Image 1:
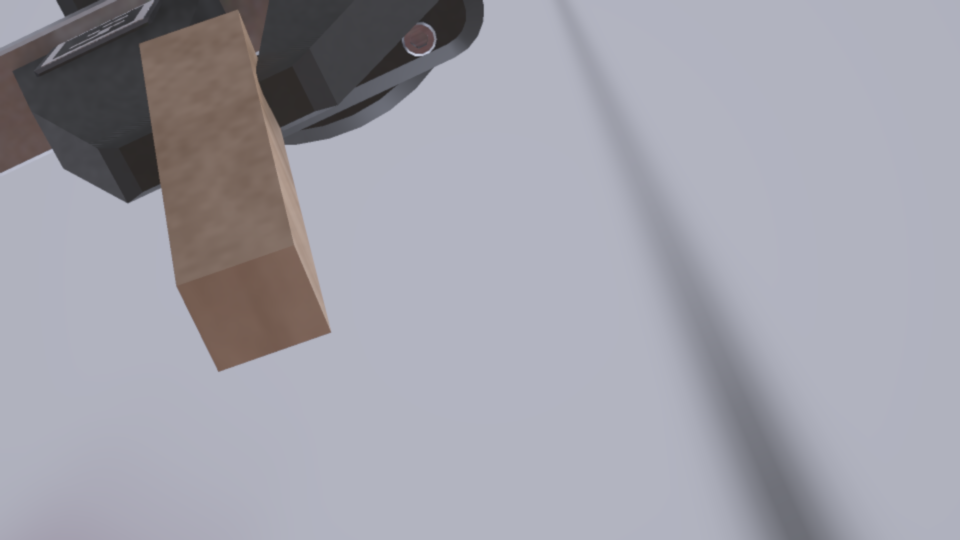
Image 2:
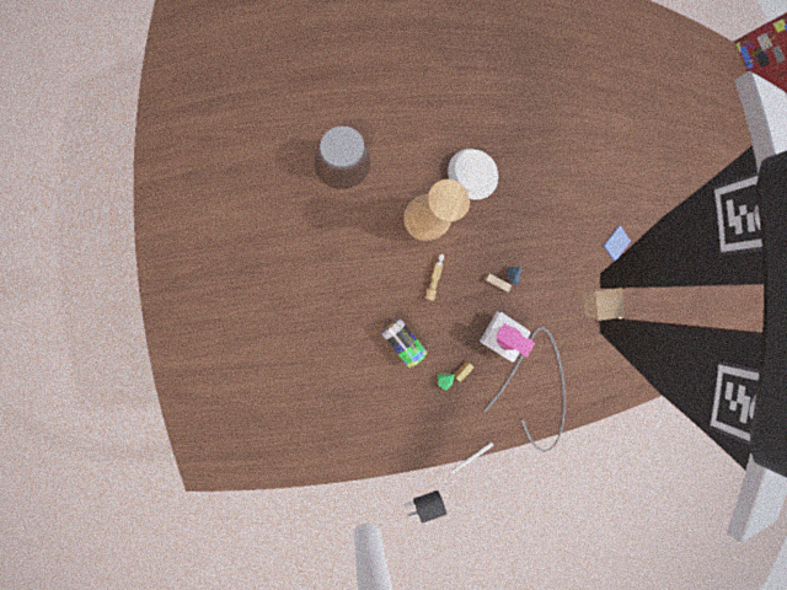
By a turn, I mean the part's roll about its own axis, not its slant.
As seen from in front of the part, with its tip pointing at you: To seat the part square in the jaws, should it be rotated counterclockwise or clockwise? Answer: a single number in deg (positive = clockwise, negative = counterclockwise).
-7.2
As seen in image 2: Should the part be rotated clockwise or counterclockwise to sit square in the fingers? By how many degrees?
Clockwise, 7.2°
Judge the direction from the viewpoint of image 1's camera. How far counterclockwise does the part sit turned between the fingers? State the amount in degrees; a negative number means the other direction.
-7.2
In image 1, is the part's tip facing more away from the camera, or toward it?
Toward
